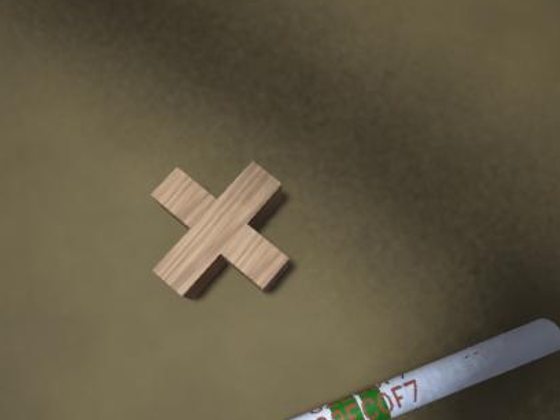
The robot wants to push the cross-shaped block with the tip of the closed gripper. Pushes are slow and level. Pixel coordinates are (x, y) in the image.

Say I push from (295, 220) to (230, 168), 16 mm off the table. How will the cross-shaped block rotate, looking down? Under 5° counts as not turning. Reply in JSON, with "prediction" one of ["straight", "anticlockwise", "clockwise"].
{"prediction": "anticlockwise"}
